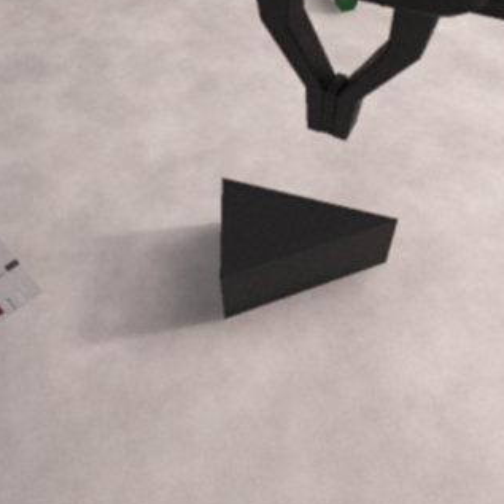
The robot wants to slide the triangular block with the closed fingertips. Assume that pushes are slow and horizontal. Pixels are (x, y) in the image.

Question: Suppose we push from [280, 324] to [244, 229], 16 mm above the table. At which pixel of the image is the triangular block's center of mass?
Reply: [279, 245]

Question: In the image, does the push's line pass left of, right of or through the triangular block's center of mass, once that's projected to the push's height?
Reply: Left of it

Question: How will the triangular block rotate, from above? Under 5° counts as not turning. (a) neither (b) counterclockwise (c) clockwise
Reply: c
